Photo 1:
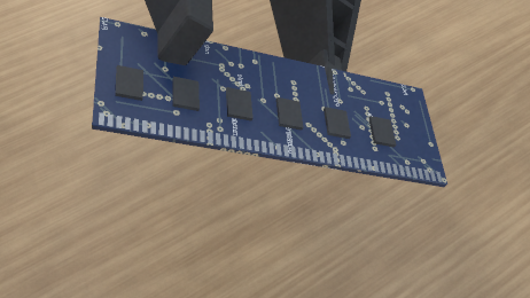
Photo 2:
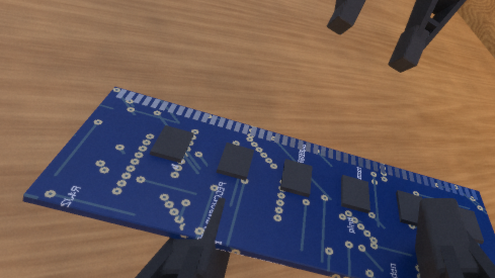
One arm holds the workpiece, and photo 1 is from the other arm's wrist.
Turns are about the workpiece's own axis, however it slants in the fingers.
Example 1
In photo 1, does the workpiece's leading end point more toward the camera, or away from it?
Toward
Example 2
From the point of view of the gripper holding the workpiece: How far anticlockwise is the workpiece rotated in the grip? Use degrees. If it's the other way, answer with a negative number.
-18
